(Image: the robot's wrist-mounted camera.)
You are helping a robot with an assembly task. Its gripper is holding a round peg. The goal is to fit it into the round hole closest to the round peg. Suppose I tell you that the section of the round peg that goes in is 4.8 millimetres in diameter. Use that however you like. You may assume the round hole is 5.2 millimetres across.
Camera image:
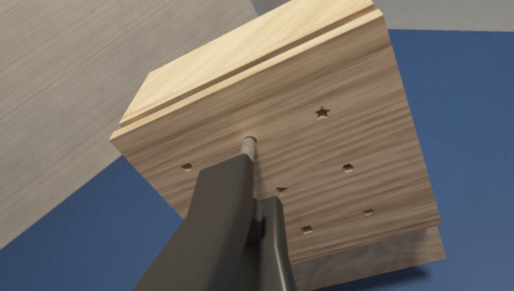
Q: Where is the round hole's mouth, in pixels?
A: (250,141)
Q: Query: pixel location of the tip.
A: (249,143)
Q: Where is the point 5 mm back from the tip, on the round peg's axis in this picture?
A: (247,151)
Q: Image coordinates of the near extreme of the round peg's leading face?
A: (249,137)
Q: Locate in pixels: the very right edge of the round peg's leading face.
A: (255,143)
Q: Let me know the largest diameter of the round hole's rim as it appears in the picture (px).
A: 14 px
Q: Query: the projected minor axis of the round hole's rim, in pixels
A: 11 px
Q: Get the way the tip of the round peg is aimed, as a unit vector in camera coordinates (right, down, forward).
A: [0.06, -0.55, 0.83]
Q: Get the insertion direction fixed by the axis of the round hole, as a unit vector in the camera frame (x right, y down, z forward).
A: [0.03, -0.61, 0.79]
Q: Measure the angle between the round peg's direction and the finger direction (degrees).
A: 7°
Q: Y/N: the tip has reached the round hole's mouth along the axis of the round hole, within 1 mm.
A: yes
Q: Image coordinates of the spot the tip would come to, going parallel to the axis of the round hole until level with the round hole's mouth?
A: (249,142)
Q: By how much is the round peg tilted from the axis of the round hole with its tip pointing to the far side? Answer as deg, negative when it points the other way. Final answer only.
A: 4
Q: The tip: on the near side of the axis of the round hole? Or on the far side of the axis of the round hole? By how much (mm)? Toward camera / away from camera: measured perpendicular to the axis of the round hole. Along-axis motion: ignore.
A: far side, 0.4 mm
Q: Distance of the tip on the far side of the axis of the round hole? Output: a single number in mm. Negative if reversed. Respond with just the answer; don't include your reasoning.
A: 0.4
